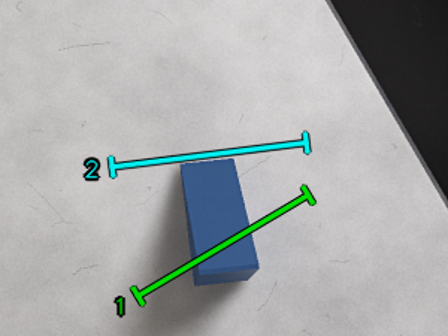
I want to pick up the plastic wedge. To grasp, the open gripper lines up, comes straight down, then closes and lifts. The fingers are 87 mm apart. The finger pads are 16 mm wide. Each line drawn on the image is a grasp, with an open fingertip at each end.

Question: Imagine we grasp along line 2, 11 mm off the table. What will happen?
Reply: A finger catches its edge, and pushes it aside.
